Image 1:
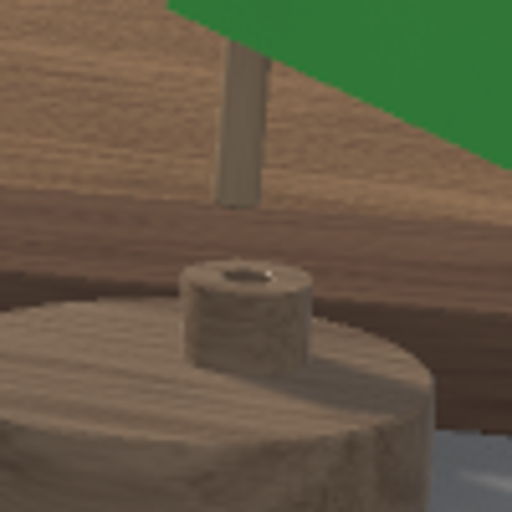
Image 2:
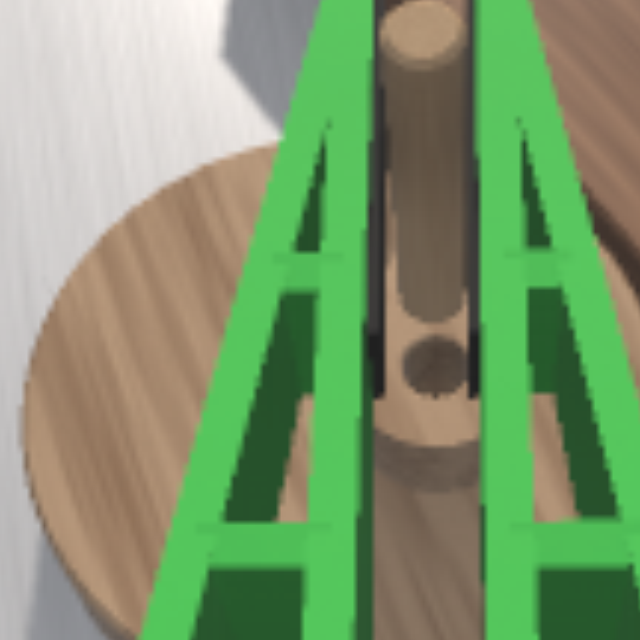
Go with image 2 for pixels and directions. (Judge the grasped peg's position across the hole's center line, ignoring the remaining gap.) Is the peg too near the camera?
No
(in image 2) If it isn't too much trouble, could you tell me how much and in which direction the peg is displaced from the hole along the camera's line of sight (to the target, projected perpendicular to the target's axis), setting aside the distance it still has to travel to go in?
2.4 mm away from the camera
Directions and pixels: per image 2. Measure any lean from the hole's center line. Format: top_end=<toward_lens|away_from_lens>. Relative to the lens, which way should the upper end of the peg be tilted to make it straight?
top_end=away_from_lens
